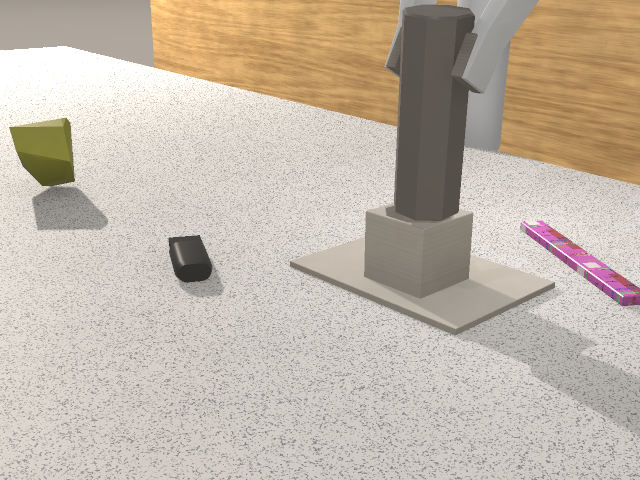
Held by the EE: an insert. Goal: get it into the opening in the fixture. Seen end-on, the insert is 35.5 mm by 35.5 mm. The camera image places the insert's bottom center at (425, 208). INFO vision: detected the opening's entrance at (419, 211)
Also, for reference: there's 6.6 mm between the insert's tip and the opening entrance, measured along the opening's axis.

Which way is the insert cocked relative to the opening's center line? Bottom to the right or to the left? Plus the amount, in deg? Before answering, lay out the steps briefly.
Bottom at (425, 208)
50 mm back along its center line: (431, 124)
If it were straight, that would be at (430, 121)
The difference has a component of 1.1 px to the right
At about 1.85 px/mm, that's 1.1 / 1.85 = 0.6 mm
Its top leans asin(0.6 / 50) = 1° that way, so its bottom points to the left
=> Left, 1°

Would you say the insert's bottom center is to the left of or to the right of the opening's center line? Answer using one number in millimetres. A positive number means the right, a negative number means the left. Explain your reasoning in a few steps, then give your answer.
Bottom at (425, 208), opening at (419, 211)
Gap along the axis ≈ 6.6 mm
Pushed straight in, it lands at (425, 219)
Its miss has a component of 5.9 px to the right
Scale that way ≈ 1.73 px/mm
Offset = 5.9 / 1.73 = 3.4 mm
=> 3.4

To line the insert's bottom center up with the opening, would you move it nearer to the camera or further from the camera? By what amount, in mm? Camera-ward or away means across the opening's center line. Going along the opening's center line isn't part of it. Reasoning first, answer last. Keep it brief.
Bottom at (425, 208), opening at (419, 211)
Gap along the axis ≈ 6.6 mm
Pushed straight in, it lands at (425, 219)
Its miss has a component of 7.7 px nearer to the camera
Scale that way ≈ 0.53 px/mm
Offset = 7.7 / 0.53 = 14.5 mm
=> Further, 14.5 mm

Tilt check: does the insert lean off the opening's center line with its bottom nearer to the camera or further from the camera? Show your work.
If it were straight, the insert would be seen about 73° from end-on
It's seen about 67° from end-on
Its top leans 73 - 67 = 6° nearer to the camera, so its bottom points further from the camera
=> Further
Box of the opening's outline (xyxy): [385, 201, 453, 222]
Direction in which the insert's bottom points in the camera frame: [0.00, 0.90, 0.43]
